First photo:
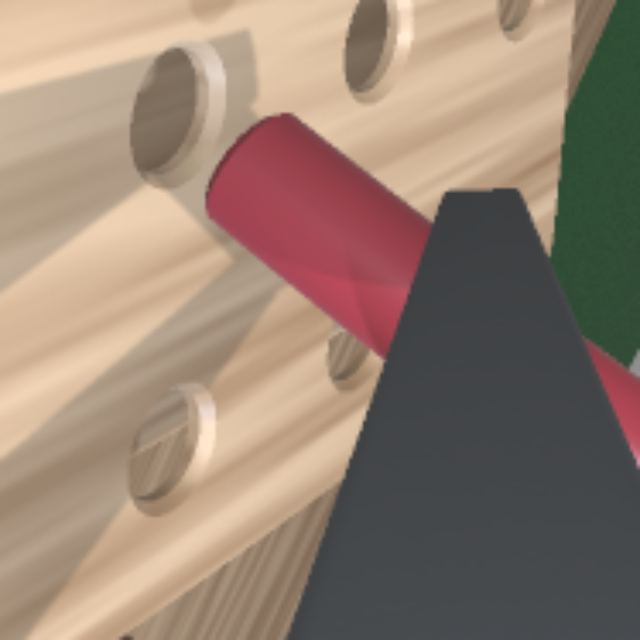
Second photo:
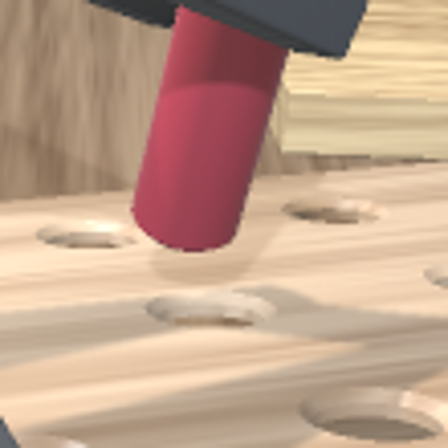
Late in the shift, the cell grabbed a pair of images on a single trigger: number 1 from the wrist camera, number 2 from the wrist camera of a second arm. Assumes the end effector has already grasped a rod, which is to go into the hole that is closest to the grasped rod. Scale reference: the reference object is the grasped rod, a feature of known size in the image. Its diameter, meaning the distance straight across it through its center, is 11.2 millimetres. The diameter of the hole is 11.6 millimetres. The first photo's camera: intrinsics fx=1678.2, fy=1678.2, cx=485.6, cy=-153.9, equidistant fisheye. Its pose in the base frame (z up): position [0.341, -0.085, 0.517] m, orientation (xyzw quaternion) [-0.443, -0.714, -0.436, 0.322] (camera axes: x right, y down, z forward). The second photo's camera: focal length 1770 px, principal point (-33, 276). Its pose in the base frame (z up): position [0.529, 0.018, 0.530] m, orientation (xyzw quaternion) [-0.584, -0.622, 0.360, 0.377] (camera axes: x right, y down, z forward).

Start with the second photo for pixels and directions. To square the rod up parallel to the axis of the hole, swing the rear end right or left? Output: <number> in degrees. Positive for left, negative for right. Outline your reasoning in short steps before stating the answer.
Tip at (183, 224)
20 mm back along its center line: (225, 60)
If it were straight, that would be at (186, 30)
The difference has a component of 39.7 px right
At about 10.25 px/mm, that's 39.7 / 10.25 = 3.9 mm
Its rear end leans asin(3.9 / 20) = 11° that way, so its tip points left
Answer: 11
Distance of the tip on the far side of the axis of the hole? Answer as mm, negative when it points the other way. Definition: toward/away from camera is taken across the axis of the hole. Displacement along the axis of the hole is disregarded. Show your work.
The second photo: tip at (183, 224), hole at (210, 309)
The first photo: tip at (244, 160), hole at (180, 114)
Let g be the gap along the axis, d the offset away from the second photo's camera, and s the offset to the right in the second photo
s ≈ -3.1 mm
In the second photo it looks 8.7 mm out along the axis: 0.96 g + 0.29 d = 8.7
In the first photo it looks 2.3 mm across the axis (down is positive): -1.0 d + 0.05 s = 2.3
Solving: g = 9.8 mm, d = -2.5 mm
Answer: -2.5
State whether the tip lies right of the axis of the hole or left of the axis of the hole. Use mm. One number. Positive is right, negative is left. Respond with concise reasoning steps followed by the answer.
Tip at (183, 224), hole at (210, 309)
Gap along the axis ≈ 9.9 mm
Pushed straight in, it lands at (181, 315)
Its miss has a component of 29.4 px left
Scale that way ≈ 9.55 px/mm
Offset = 29.4 / 9.55 = 3.1 mm
Answer: -3.1
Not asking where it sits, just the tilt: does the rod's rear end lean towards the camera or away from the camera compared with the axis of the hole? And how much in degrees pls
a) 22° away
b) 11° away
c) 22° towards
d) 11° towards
c
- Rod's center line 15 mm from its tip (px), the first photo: (381, 269)
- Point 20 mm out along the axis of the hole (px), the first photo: (372, 167)
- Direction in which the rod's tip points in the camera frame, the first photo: [-0.78, -0.53, 0.34]
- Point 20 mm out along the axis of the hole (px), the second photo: (215, 123)
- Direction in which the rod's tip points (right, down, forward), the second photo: [-0.13, 0.77, 0.62]
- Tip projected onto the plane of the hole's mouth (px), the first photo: (152, 133)
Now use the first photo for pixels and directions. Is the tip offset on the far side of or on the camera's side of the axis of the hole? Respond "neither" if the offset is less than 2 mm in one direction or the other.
Camera's side
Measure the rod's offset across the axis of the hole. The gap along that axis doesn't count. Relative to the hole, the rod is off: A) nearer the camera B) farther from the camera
A
